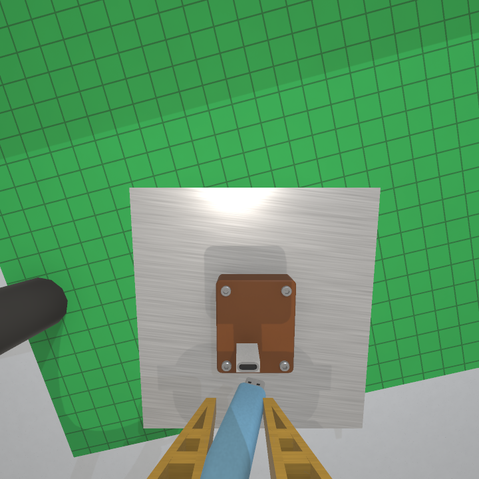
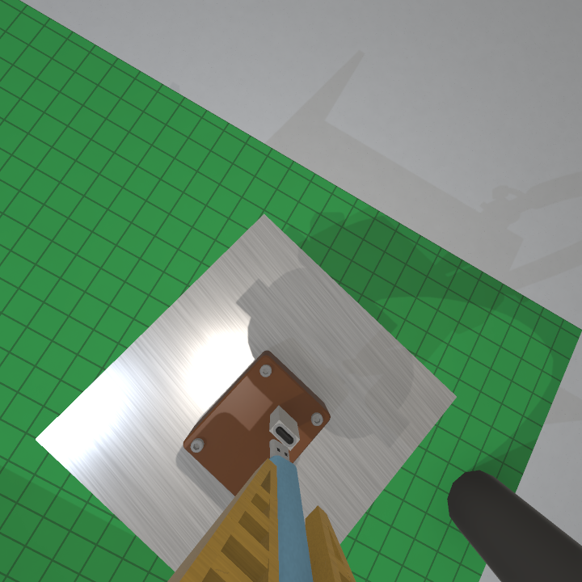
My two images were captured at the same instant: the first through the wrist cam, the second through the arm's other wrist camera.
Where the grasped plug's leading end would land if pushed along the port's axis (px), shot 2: [278, 431]
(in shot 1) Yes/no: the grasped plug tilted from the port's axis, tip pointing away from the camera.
Yes
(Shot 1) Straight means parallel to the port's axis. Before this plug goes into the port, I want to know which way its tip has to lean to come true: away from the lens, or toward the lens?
Toward the lens
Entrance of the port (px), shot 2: [284, 435]
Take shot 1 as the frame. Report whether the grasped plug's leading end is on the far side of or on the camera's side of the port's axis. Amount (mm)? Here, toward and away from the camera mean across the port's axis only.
Camera's side, 0.2 mm
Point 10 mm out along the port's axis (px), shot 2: [285, 452]
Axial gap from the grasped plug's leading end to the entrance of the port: 8.4 mm
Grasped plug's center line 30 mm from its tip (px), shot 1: [232, 451]
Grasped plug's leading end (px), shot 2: [278, 444]
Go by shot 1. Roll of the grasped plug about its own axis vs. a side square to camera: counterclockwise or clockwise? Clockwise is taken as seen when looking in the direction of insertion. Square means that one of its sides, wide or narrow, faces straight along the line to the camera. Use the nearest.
Counterclockwise
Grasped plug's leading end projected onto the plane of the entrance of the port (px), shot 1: [253, 366]
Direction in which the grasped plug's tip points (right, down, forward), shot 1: [0.30, 0.12, 0.95]
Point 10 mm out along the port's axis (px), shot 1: [249, 386]
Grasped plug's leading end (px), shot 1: [255, 381]
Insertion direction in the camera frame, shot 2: [-0.07, 0.07, 1.00]
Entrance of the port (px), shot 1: [248, 366]
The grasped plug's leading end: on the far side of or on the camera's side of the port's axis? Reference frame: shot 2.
Camera's side
